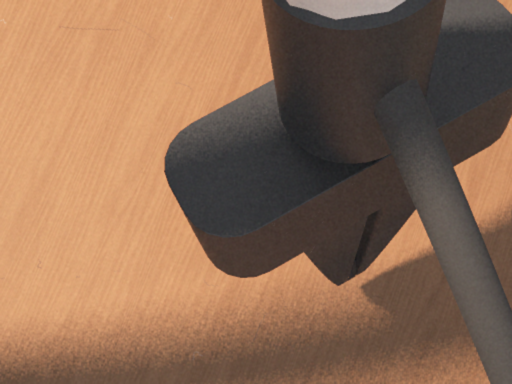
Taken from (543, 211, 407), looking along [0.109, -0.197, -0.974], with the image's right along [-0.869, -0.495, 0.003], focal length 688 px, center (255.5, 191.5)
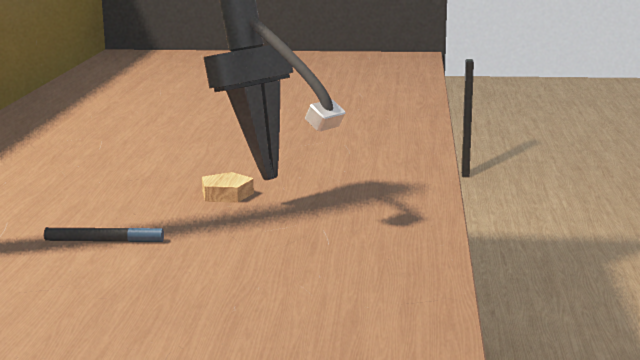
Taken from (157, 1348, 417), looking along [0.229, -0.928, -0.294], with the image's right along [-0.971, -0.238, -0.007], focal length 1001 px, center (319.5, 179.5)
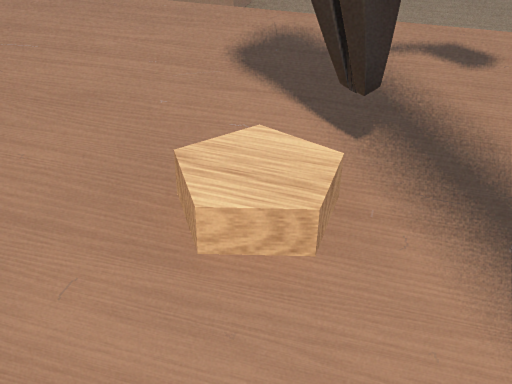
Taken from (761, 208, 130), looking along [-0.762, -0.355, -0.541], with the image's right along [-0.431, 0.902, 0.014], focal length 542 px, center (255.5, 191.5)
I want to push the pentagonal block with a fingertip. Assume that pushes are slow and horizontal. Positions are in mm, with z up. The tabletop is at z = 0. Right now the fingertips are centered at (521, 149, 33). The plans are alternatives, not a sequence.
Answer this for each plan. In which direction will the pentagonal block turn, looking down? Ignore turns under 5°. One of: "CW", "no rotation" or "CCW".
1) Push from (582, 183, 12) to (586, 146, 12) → no rotation
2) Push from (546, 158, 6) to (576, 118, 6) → CCW
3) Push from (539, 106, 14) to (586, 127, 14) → no rotation
